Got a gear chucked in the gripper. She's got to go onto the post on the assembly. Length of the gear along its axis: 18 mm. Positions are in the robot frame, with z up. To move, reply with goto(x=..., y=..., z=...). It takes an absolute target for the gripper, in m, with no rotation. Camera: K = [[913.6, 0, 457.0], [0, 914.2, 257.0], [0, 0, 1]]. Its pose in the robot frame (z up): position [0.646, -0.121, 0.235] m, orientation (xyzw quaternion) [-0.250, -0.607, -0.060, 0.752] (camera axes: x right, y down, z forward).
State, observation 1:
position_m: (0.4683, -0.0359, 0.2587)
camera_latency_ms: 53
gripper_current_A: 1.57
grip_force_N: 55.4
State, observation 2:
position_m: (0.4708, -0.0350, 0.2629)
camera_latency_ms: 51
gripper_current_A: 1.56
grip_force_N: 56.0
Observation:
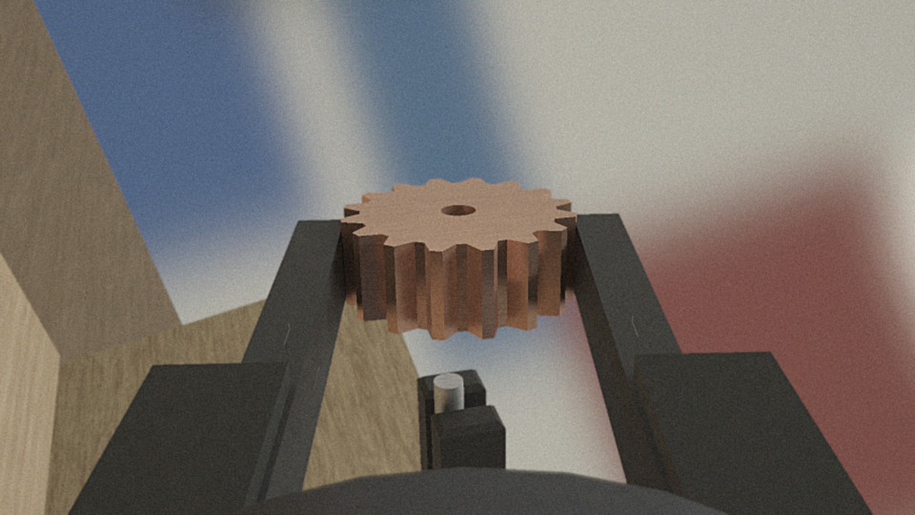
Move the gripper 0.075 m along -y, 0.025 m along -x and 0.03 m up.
goto(x=0.4458, y=-0.1100, z=0.2929)

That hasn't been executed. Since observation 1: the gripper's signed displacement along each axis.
(0.0025, 0.0009, 0.0042)
